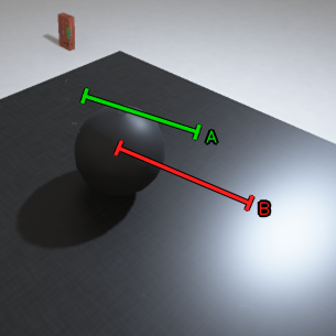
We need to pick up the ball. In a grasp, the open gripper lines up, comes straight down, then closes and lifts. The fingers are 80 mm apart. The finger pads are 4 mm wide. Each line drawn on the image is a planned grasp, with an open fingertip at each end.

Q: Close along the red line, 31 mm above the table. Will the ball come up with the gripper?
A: No.
